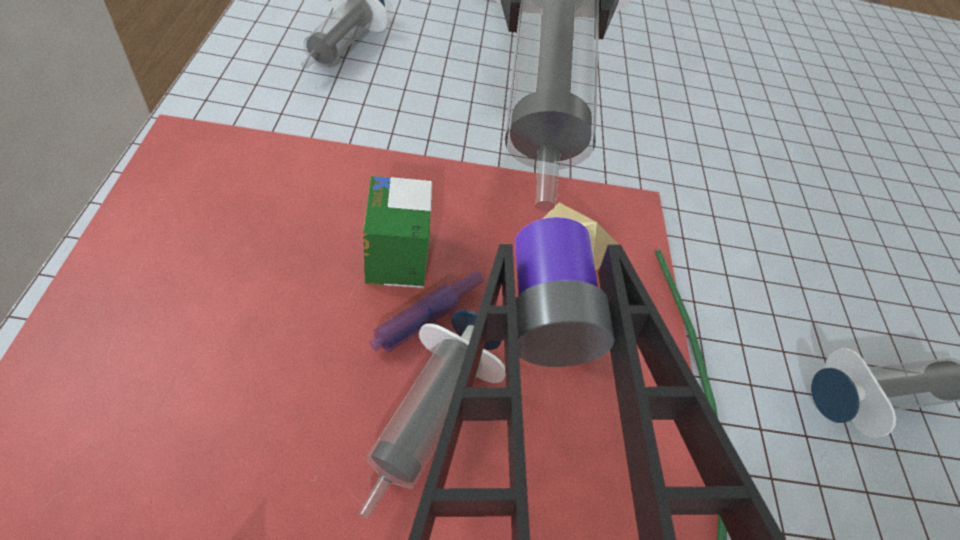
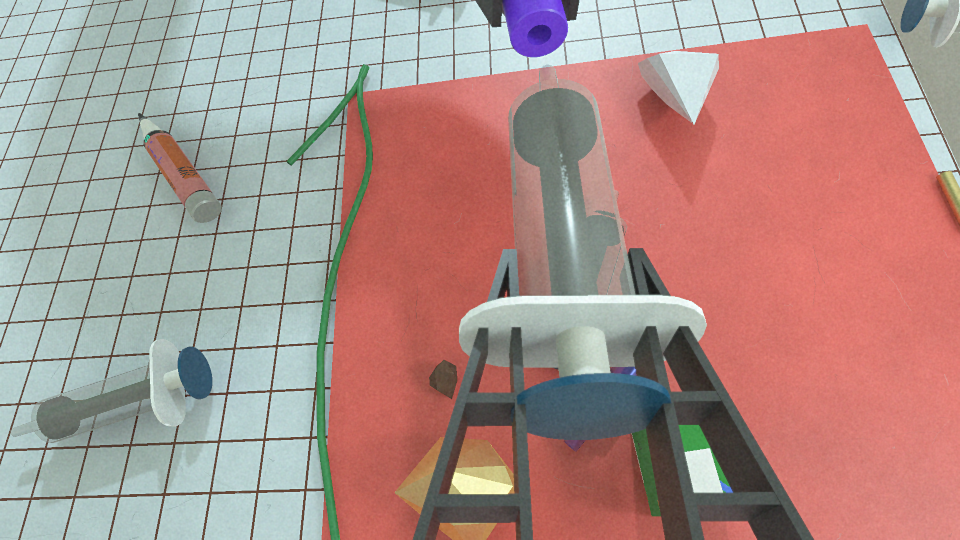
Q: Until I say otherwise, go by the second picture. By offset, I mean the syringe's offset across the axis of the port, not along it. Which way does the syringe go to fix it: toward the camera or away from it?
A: Toward the camera, 2.2 mm.
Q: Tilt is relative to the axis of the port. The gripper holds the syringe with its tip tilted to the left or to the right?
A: The tip is tilted to the right.
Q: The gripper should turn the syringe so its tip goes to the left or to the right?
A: So the tip goes to the left.
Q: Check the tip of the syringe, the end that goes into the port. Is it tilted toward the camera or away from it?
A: Away from it
